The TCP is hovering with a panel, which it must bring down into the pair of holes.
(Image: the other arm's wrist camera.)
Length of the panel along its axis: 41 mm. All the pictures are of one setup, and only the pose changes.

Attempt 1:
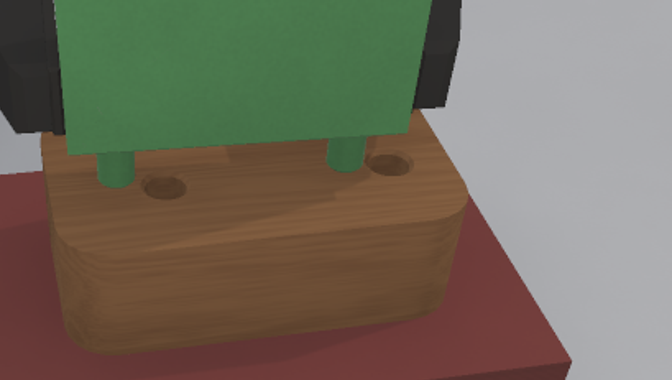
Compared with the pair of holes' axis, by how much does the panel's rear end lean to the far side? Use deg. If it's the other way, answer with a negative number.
0
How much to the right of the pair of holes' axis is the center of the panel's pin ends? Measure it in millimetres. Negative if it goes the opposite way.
-8.6
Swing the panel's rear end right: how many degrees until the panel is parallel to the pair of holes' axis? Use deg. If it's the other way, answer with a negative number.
0
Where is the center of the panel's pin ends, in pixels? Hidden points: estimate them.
[231, 171]
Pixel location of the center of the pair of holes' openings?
[279, 173]
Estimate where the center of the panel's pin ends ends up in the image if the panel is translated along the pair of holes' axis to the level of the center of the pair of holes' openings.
[231, 172]

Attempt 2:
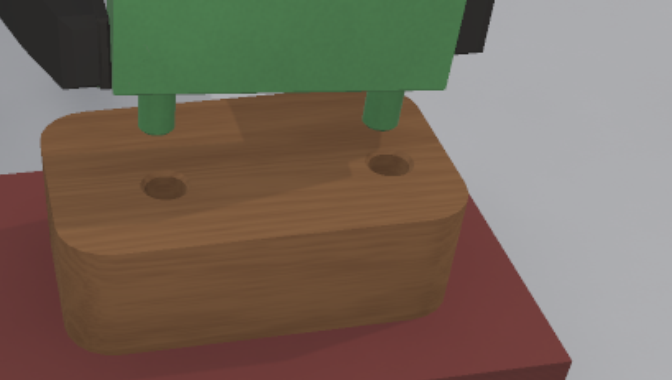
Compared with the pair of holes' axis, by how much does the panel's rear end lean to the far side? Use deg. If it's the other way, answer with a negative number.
4
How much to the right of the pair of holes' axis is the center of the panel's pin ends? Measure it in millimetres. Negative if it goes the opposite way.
-2.4
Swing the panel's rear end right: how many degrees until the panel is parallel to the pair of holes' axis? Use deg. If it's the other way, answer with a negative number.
-2
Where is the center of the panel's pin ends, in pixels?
[269, 126]
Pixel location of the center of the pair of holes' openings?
[279, 173]
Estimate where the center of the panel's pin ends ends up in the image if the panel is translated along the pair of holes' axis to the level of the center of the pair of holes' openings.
[267, 148]

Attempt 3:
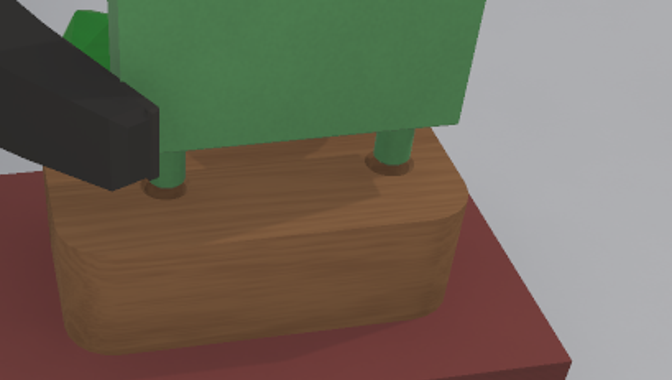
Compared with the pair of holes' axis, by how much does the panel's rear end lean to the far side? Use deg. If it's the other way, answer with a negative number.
0
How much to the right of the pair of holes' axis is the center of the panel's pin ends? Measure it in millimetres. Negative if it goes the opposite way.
0.2
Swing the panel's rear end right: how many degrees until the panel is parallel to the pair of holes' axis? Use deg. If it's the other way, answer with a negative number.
0
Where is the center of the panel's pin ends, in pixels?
[280, 168]
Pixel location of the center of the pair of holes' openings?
[279, 173]
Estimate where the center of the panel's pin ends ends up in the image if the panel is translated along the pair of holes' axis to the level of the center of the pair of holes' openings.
[280, 173]

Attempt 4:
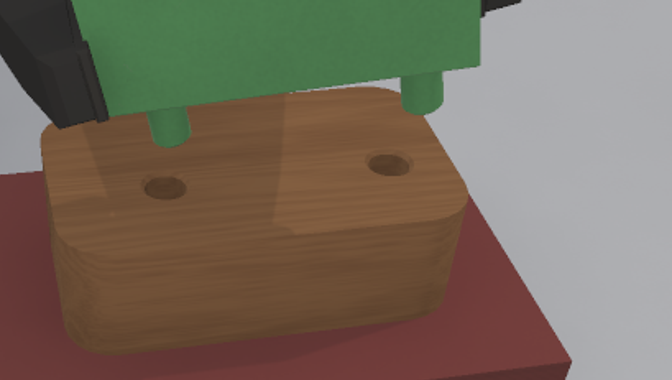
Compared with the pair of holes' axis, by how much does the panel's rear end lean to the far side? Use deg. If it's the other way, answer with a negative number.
-3
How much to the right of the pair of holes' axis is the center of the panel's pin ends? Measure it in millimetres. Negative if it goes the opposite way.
1.9
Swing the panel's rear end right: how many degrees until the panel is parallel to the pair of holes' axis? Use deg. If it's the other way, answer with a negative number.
12
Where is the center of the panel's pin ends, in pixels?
[294, 122]
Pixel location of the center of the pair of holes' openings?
[279, 173]
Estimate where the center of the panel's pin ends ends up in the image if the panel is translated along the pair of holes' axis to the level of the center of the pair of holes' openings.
[287, 195]

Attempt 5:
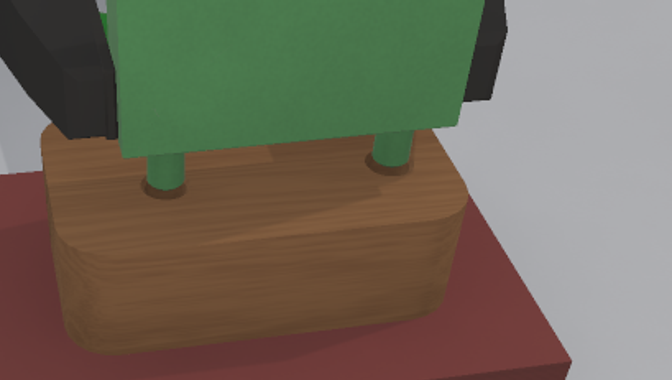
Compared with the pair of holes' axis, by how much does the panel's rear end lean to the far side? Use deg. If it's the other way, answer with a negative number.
0
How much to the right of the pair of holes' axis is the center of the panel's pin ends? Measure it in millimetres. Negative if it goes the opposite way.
0.0
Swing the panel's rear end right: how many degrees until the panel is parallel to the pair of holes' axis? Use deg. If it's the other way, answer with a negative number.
0
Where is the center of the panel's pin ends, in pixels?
[279, 170]
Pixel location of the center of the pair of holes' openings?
[279, 173]
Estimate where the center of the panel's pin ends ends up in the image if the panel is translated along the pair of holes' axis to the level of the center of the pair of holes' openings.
[279, 173]

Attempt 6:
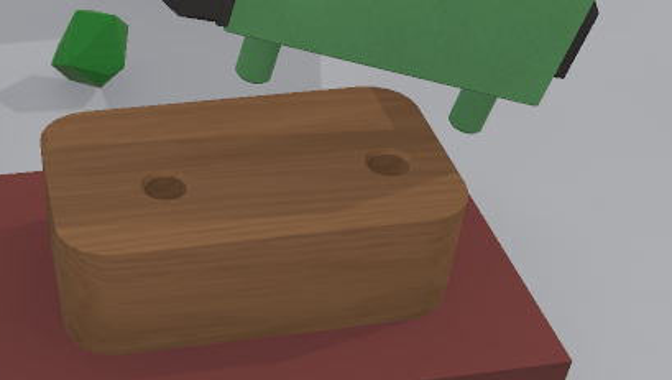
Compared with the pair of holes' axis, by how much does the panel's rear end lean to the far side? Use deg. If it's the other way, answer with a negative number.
4
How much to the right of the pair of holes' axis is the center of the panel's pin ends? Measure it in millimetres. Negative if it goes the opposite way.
13.0
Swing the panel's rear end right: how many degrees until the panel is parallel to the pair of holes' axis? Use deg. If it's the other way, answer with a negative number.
-13
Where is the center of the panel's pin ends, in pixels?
[359, 101]
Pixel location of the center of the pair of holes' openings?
[279, 173]
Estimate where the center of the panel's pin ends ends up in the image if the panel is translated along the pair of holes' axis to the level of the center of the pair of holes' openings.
[355, 134]

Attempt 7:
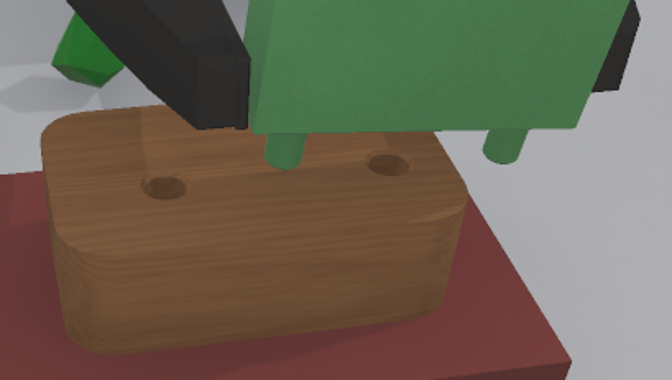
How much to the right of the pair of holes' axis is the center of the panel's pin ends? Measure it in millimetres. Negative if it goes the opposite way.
19.8
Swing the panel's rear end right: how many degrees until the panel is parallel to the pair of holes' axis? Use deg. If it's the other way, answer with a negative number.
-5
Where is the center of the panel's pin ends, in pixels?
[392, 158]
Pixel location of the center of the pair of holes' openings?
[279, 173]
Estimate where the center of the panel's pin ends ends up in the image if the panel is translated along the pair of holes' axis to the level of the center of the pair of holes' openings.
[391, 168]

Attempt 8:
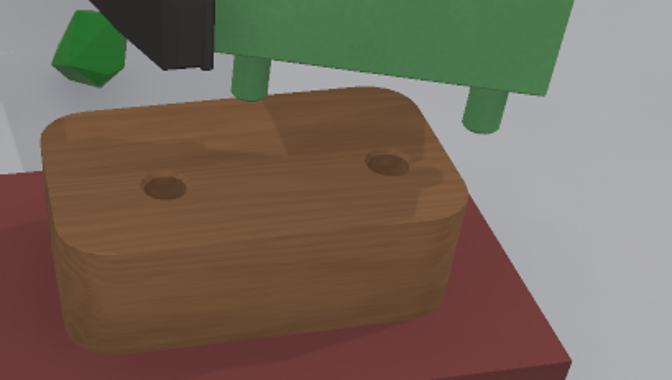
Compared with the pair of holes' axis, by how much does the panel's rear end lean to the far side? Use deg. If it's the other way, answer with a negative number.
6
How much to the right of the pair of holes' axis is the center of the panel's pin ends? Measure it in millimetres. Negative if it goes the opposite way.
13.6
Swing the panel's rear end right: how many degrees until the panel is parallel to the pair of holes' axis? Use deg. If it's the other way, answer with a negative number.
-2
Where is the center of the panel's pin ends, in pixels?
[363, 111]
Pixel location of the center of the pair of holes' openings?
[279, 173]
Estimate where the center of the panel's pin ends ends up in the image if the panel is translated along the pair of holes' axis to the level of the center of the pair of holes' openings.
[357, 151]
